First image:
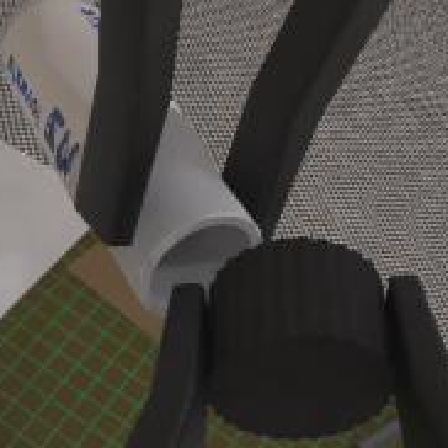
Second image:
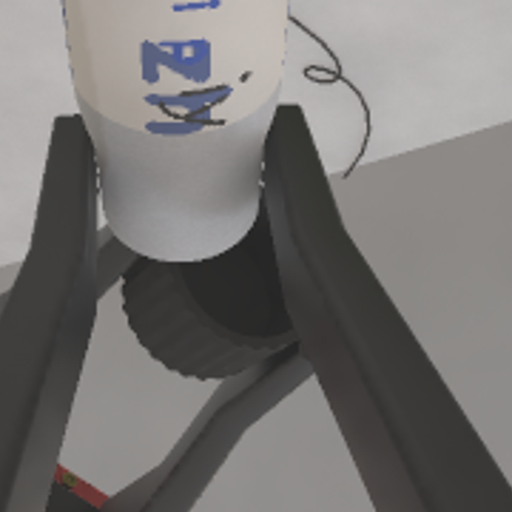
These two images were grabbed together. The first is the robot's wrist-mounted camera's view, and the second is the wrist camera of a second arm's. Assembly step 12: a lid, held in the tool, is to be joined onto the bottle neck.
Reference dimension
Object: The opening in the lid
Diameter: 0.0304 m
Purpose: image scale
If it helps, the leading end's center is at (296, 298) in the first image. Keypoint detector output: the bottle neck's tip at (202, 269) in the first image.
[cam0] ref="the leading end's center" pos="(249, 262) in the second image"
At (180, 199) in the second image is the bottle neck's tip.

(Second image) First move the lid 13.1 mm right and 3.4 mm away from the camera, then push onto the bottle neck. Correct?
Not yet. That move goes the wrong way. Tilt the lid's rear end 26° right and 10° towards the camera, pivoting on its leading end. Move the lid 13.1 mm left and 3.4 mm away from the camera. Then push it straight on.
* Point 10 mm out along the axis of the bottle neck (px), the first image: (224, 302)
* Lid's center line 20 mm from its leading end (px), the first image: (300, 381)
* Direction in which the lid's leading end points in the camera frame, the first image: [-0.05, -0.78, 0.62]
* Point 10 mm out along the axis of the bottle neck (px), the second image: (181, 231)
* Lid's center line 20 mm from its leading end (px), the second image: (203, 296)
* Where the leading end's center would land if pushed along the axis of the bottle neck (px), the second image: (253, 215)
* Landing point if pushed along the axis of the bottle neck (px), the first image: (260, 250)
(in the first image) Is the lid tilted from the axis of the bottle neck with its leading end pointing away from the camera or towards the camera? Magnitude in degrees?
Away, 12°
